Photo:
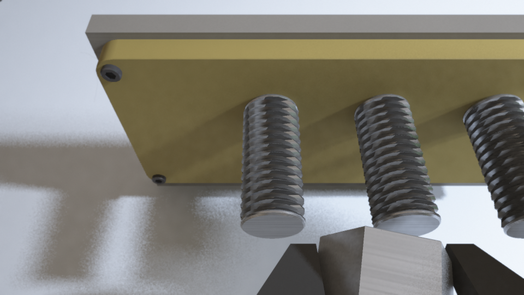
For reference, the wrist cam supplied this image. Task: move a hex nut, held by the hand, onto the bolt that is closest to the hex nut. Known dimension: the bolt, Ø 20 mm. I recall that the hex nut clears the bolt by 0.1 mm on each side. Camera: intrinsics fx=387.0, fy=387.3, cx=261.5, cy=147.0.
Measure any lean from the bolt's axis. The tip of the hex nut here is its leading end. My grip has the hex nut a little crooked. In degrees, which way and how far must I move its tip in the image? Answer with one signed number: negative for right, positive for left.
13°
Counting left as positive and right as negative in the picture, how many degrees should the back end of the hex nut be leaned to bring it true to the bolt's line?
-13°
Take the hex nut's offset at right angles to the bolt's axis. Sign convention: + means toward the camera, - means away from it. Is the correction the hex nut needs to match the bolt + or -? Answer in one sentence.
The correction is -.
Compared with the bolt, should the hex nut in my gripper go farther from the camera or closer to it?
It should go farther from the camera.
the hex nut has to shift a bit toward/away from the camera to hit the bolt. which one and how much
away, 4.1 mm
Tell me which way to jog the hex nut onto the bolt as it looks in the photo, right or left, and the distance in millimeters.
Right, 7.1 millimeters
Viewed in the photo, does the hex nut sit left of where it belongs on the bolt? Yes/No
Yes
